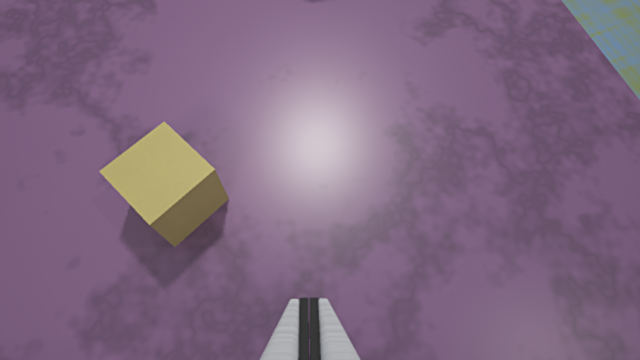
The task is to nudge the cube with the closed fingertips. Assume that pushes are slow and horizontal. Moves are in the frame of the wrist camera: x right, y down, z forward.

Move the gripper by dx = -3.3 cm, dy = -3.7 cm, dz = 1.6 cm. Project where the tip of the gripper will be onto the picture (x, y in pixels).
(193, 177)

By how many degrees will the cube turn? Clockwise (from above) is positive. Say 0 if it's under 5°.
-34
